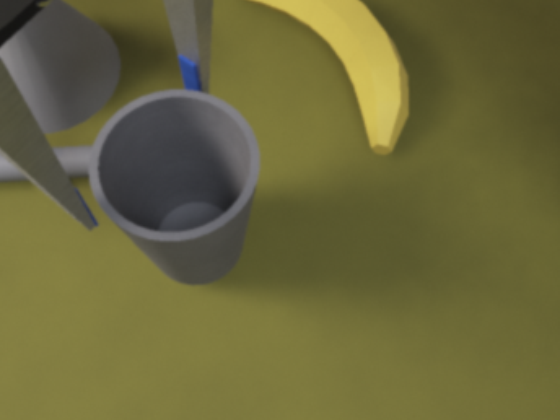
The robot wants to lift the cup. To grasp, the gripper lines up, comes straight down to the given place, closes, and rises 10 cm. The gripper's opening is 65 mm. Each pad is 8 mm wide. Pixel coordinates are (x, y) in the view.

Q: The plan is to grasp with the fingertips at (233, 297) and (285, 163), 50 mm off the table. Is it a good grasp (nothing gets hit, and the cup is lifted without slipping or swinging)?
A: No
